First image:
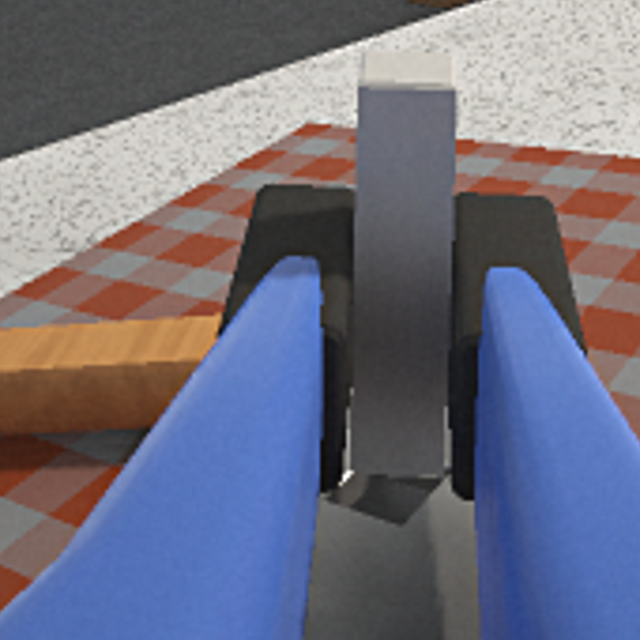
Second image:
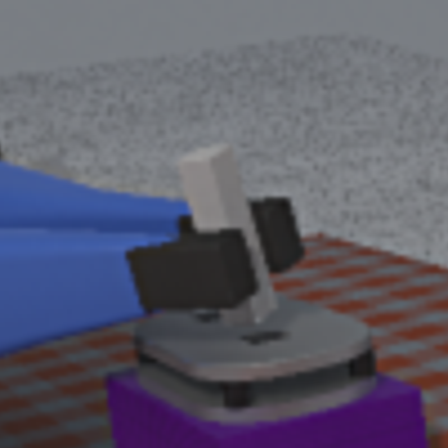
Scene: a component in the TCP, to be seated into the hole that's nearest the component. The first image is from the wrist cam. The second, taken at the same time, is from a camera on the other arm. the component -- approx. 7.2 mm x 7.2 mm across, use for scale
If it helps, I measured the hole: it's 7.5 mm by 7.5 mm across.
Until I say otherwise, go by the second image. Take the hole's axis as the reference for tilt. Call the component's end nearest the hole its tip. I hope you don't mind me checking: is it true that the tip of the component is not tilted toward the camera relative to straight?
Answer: Yes
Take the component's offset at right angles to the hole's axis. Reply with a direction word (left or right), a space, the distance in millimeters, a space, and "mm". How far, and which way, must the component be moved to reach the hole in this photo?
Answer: right 2 mm
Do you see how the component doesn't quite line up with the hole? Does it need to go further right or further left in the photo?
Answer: It needs to go further right.
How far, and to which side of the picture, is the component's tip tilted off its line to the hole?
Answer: 9° to the right
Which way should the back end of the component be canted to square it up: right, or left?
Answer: It should be canted right.
